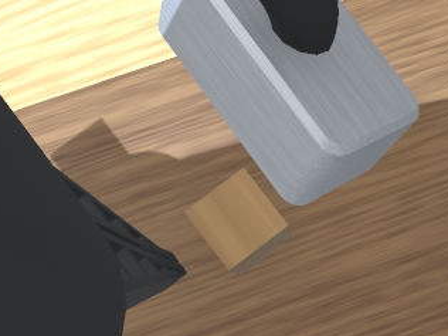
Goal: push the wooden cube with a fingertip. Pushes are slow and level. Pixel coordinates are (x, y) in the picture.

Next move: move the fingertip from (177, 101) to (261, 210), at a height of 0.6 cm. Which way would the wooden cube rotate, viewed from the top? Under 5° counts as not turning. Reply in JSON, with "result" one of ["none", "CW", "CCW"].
{"result": "CW"}
